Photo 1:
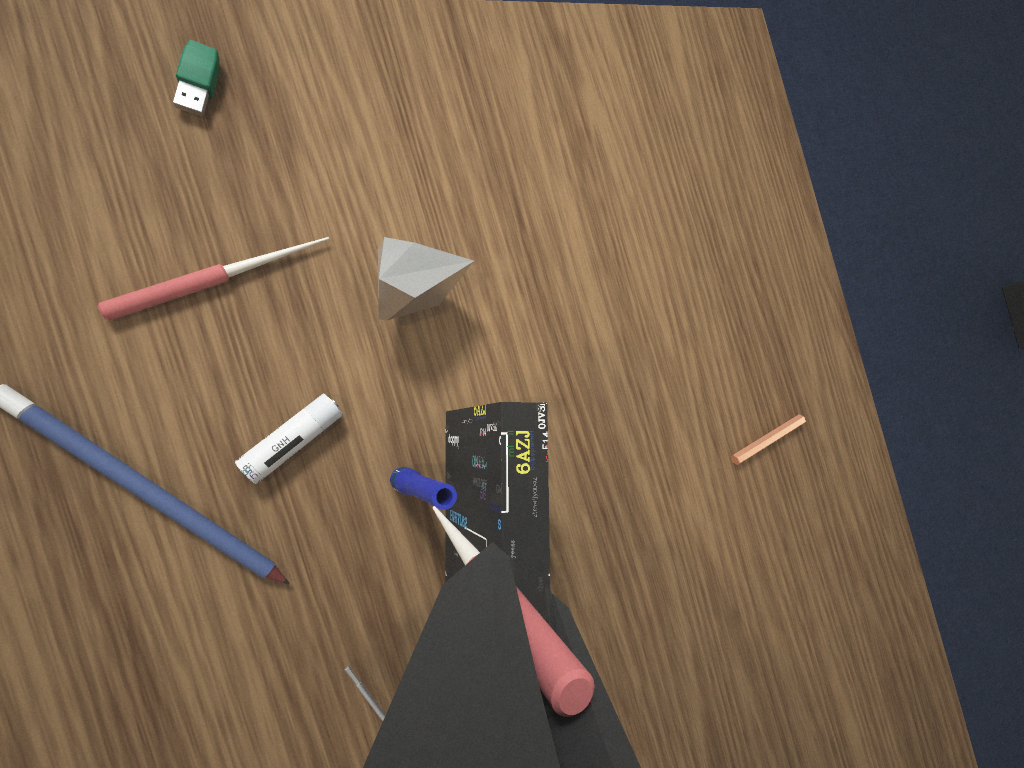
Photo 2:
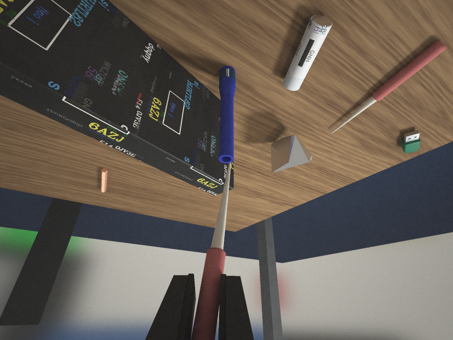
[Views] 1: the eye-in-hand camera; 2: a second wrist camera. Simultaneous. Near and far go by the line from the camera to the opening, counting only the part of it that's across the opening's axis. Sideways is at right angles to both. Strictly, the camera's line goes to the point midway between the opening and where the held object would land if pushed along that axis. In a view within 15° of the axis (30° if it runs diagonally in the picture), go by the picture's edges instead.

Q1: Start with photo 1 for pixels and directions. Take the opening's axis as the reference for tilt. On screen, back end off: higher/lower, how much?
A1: Lower, 9°
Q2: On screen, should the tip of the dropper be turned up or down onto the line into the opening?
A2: down
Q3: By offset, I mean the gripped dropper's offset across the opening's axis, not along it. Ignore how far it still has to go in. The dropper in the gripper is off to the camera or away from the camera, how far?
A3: To the camera, 4 mm.
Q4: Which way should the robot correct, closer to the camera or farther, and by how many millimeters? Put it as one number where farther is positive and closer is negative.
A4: +4 mm
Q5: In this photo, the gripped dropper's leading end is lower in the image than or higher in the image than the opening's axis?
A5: Lower
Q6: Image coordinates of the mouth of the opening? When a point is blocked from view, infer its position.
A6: (444, 496)
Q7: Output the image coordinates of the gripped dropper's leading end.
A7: (434, 507)
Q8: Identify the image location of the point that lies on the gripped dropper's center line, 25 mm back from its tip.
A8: (452, 532)
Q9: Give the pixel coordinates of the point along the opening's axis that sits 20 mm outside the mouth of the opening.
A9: (459, 503)
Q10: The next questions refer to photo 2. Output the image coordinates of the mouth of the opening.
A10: (226, 159)
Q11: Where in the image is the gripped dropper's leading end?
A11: (230, 163)
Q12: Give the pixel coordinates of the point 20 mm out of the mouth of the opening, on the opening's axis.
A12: (225, 187)
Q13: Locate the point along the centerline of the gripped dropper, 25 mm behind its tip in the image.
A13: (224, 199)
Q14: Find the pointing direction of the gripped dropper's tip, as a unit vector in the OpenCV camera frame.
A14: [0.13, -0.77, 0.63]
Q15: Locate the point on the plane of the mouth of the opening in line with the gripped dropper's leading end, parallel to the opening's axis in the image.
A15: (230, 153)
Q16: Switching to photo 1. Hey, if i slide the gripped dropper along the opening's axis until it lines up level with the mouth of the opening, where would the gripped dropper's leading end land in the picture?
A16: (429, 505)
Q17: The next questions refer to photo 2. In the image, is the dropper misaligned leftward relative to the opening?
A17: No
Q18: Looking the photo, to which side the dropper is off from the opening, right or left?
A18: Right
